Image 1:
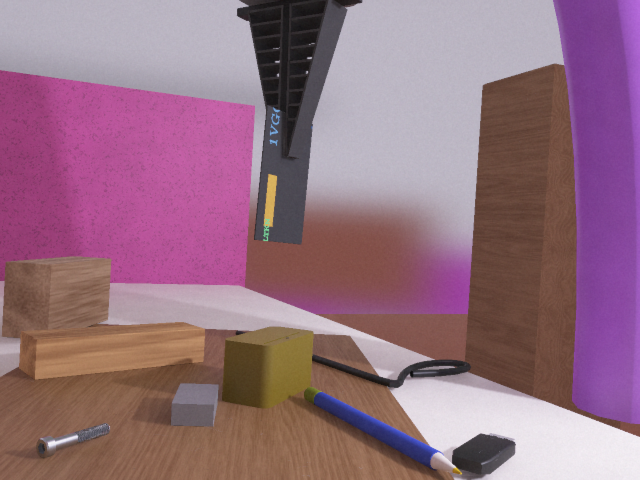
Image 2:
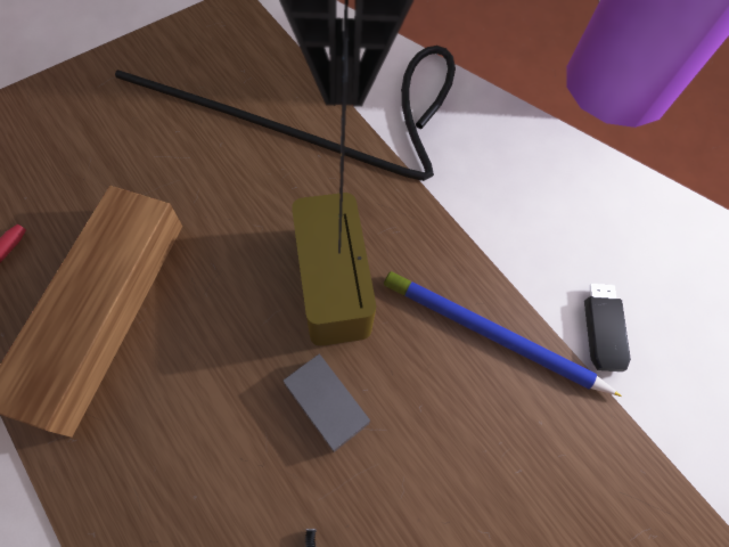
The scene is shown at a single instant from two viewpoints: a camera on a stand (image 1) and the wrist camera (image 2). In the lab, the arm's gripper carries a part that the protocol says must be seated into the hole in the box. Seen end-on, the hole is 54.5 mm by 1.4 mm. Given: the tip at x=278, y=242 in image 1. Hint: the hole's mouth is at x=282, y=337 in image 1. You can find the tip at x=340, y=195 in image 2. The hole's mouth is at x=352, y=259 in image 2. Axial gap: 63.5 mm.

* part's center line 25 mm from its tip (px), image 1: x=282, y=205
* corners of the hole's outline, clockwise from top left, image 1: x=263, y=343, x=297, y=332, x=299, y=332, x=265, y=343
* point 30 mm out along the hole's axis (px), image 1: x=285, y=292
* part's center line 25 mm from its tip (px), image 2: x=341, y=156
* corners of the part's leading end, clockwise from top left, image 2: x=340, y=145, x=342, y=145, x=340, y=250, x=338, y=250
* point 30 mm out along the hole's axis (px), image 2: x=354, y=231
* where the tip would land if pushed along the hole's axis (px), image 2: x=340, y=261
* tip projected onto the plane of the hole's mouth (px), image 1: x=273, y=336
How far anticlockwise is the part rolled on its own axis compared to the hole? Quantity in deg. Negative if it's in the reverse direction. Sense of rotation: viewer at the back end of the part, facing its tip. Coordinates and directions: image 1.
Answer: -10
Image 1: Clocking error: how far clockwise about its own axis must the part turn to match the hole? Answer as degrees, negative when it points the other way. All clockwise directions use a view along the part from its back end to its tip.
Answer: -10
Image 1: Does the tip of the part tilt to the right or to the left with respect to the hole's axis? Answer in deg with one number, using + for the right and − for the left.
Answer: -2
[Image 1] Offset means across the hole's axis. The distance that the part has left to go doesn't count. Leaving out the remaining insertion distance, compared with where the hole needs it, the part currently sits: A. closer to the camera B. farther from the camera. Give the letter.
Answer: B
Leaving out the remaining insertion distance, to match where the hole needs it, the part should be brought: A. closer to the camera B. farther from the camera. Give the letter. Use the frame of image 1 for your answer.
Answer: A
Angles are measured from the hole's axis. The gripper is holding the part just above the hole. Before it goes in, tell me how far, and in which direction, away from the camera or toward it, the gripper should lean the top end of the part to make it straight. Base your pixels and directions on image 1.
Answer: 2 degrees, toward the camera
